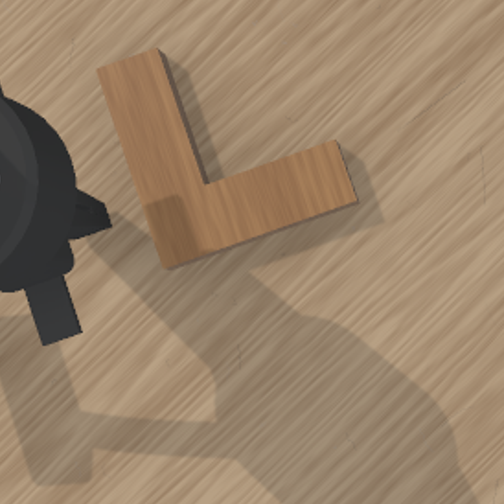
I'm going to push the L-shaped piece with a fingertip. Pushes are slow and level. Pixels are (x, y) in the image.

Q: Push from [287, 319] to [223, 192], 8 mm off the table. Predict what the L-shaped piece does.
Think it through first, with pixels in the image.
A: In the image, it goes mostly up.
The center of mass is at [211, 173].
The push's line passes through the center of mass.
Pushing up, through the center of mass, slides it with almost no turn.
Answer: It slides along with almost no turn.
